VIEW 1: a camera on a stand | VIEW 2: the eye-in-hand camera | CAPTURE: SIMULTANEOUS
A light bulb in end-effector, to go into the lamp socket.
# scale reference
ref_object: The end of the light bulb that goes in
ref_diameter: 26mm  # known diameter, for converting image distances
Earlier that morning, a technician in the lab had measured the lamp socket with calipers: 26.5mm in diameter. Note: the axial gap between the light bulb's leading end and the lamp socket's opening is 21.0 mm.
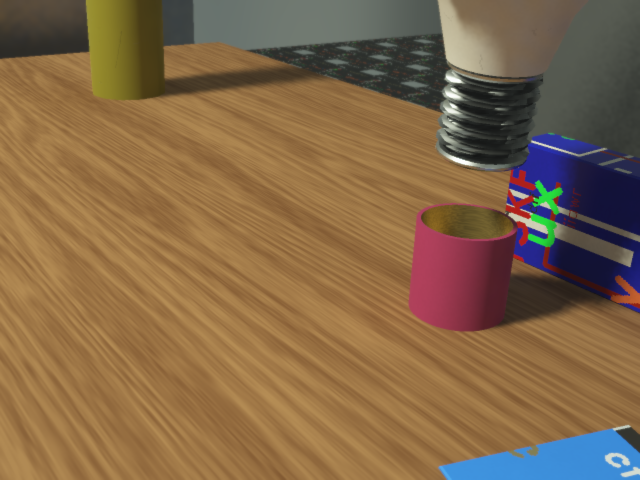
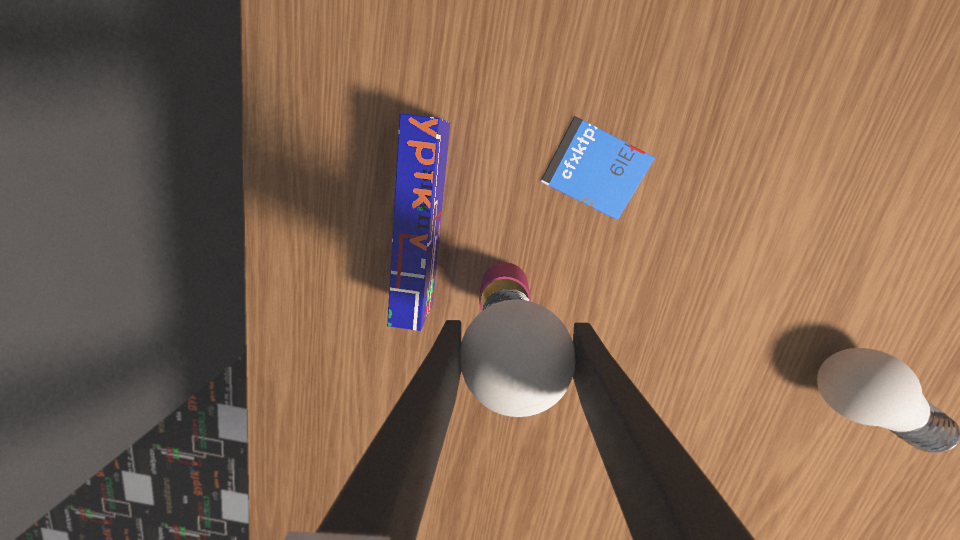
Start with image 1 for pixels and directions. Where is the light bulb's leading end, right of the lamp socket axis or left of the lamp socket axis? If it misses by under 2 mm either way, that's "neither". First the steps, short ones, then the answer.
Leading end at [480, 154], lamp socket at [466, 221]
Gap along the axis ≈ 21.0 mm
Pushed straight in, it lands at [471, 224]
Its miss has a component of 5.3 px right
Scale that way ≈ 3.53 px/mm
Offset = 5.3 / 3.53 = 1.5 mm
Answer: neither
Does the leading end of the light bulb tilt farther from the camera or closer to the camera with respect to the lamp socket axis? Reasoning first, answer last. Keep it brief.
Leading end at [480, 154]
30 mm back along its center line: [498, 46]
If it were straight, that would be at [494, 43]
The difference has a component of 1.7 px closer to the camera
At about 0.61 px/mm, that's 1.7 / 0.61 = 2.8 mm
Its tail end leans asin(2.8 / 30) = 5° that way, so its leading end points farther from the camera
Answer: Farther
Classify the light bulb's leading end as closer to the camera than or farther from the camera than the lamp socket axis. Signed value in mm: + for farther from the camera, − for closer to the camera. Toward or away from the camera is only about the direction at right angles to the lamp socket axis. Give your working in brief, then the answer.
Image 1: leading end at [480, 154], lamp socket at [466, 221]
Image 2: leading end at [507, 312], lamp socket at [504, 301]
Let g be the gap along the axis, d the offset away from image 1's camera, and s the offset to the right in image 1
s ≈ 1.5 mm
In image 1 it looks 18.7 mm out along the axis: 0.93 g + 0.36 d = 18.7
In image 2 it looks 1.2 mm across the axis (right is positive): -0.86 d - 0.51 s = 1.2
Solving: g = 21.0 mm, d = -2.3 mm
Answer: -2.3
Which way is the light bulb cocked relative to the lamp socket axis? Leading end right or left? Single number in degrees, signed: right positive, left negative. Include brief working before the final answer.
Leading end at [480, 154]
30 mm back along its center line: [498, 46]
If it were straight, that would be at [494, 43]
The difference has a component of 4.6 px right
At about 3.94 px/mm, that's 4.6 / 3.94 = 1.2 mm
Its tail end leans asin(1.2 / 30) = 2° that way, so its leading end points left
Answer: -2
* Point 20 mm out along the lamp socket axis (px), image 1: [474, 154]
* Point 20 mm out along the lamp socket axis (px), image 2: [504, 315]
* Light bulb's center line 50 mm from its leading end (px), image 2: [515, 352]
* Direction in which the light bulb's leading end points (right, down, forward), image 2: [0.01, -0.22, 0.97]
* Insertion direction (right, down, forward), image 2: [0.07, -0.30, 0.95]
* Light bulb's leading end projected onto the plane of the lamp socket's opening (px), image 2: [506, 297]
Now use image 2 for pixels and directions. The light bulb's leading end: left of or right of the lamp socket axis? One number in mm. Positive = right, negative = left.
1.2
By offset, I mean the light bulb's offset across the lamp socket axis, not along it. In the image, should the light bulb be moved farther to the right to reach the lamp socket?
No
